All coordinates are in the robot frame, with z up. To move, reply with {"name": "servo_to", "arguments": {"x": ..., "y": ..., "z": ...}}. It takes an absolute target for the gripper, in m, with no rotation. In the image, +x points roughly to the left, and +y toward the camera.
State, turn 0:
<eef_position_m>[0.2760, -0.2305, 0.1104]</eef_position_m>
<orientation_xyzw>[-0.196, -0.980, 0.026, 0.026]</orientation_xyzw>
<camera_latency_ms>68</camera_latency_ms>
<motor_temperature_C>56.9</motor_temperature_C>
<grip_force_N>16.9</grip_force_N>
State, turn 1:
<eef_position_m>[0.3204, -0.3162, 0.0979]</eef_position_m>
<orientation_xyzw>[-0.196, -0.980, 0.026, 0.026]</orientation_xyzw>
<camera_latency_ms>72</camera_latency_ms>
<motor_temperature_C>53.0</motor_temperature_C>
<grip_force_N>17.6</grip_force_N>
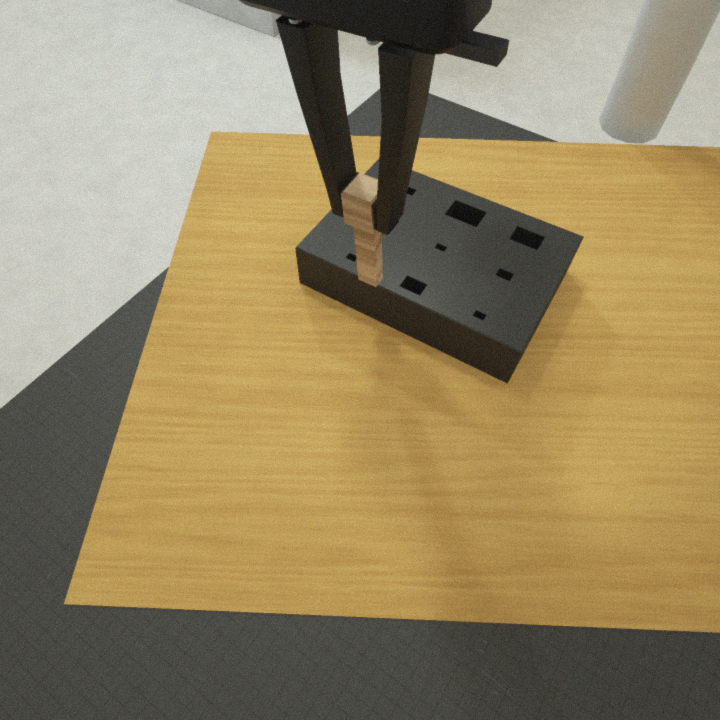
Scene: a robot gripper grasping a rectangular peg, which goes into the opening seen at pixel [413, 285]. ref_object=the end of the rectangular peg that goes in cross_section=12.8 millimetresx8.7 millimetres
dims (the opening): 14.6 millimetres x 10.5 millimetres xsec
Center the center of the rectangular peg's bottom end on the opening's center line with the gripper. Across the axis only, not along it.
{"name": "servo_to", "arguments": {"x": 0.2933, "y": -0.3219, "z": 0.0979}}
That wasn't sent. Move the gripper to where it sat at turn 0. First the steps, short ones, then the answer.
Now at [0.3204, -0.3162, 0.0979]
Move by [-0.0444, 0.0857, 0.0125]
x: 0.3204 - 0.0444 = 0.2760
y: -0.3162 + 0.0857 = -0.2305
z: 0.0979 + 0.0125 = 0.1104
Answer: {"name": "servo_to", "arguments": {"x": 0.2760, "y": -0.2305, "z": 0.1104}}
